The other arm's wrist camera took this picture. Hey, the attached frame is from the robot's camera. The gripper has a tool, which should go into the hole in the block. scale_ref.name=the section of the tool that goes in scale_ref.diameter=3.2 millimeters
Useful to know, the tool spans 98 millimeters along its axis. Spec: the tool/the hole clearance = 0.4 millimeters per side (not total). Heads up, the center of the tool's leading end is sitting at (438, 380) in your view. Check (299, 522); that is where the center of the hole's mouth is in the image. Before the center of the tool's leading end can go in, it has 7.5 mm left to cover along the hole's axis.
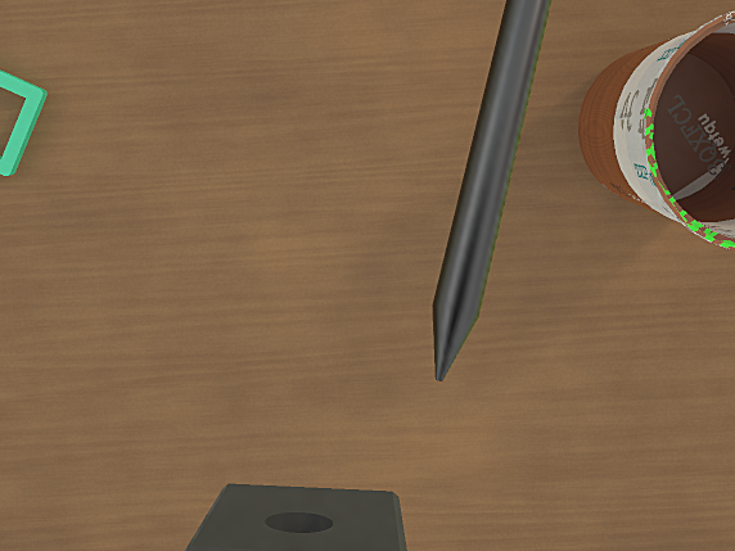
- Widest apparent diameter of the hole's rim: 69 px
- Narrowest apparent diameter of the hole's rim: 20 px
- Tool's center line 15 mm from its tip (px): (488, 169)
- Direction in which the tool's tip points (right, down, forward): [-0.27, 0.94, -0.21]
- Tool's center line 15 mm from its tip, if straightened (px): (440, 154)
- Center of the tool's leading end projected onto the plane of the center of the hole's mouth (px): (438, 496)
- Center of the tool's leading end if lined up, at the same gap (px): (301, 392)
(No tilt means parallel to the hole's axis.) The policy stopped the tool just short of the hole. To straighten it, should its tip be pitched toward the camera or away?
Its tip should be pitched away from the camera.
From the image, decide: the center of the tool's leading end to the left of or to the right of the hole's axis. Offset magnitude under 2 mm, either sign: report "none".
Right
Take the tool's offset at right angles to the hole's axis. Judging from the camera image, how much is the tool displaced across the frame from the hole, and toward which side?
8.5 mm toward the right
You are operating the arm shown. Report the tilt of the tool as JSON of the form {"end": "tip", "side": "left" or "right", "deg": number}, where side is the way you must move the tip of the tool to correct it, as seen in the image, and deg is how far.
{"end": "tip", "side": "right", "deg": 14}
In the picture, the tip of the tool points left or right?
left
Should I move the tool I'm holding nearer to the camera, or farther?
I should move it nearer.
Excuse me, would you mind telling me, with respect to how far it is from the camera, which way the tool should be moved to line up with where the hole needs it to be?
Nearer the camera
